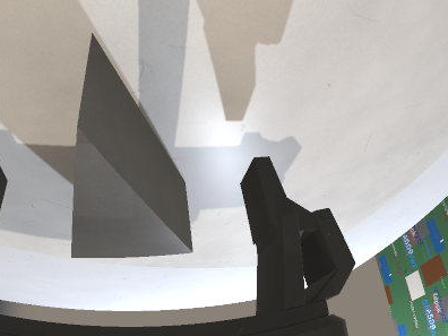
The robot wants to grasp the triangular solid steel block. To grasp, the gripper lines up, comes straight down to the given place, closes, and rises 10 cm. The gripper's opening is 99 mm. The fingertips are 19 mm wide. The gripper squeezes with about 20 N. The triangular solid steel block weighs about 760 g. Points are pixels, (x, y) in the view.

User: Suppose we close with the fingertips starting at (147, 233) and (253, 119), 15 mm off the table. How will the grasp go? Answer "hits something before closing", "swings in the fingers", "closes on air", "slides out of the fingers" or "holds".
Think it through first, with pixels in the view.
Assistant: Way in: clear.
The fingers overlap it by 23 mm from their tips.
They meet a corner or a slope.
That's too steep for friction to hold.
Answer: slides out of the fingers
